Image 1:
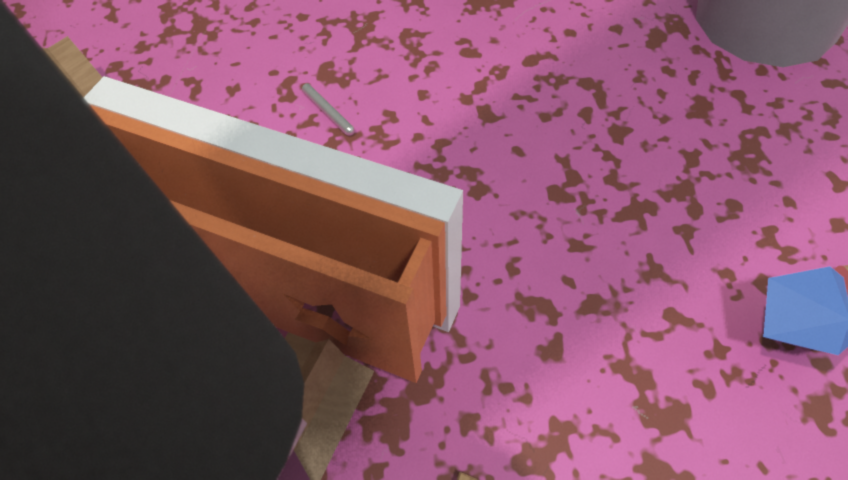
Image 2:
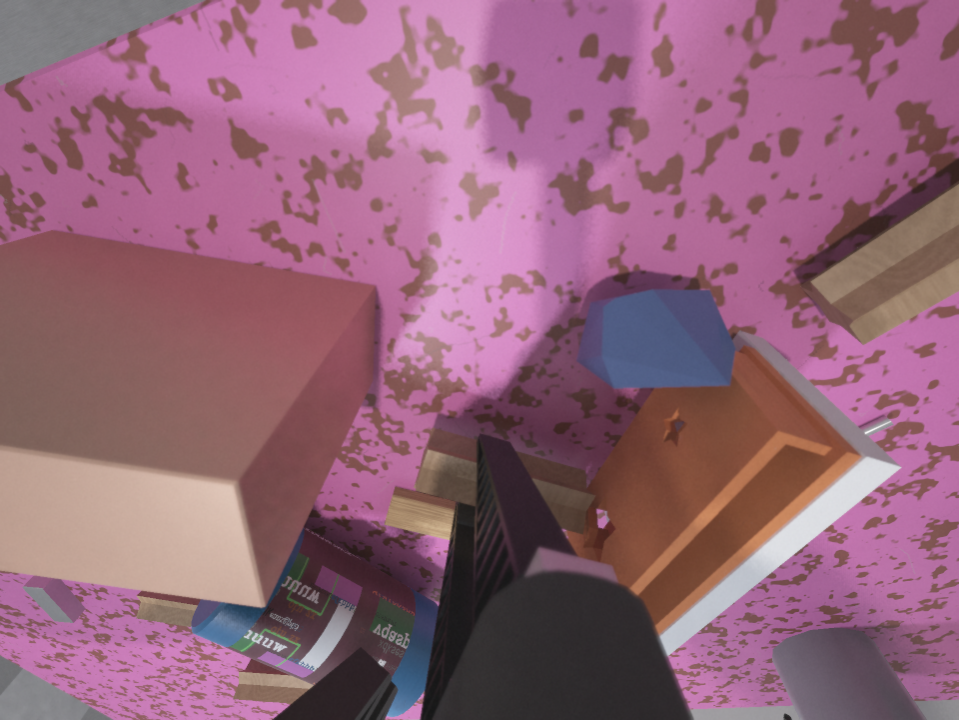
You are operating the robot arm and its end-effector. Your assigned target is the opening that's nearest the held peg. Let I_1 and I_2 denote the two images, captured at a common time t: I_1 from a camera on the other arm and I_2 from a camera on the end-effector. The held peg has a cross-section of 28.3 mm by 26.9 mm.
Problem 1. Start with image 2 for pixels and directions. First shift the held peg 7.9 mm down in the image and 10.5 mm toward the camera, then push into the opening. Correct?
No. Turn the held peg 11 degrees clockwise, as seen from its back end. Then make that move, and guide it straight in.
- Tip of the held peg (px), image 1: (331, 356)
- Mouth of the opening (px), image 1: (325, 321)
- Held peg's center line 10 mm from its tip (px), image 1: (315, 386)
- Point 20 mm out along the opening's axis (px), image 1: (291, 383)
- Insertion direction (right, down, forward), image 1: [0.39, -0.79, 0.48]
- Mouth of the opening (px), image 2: (598, 527)
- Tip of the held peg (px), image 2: (579, 503)
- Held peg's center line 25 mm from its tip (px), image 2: (528, 489)
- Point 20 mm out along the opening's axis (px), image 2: (554, 516)
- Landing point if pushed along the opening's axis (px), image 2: (590, 506)
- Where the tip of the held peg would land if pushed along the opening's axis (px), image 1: (339, 341)
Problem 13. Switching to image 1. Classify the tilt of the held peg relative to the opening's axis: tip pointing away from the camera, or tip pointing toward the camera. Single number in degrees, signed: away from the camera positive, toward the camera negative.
0
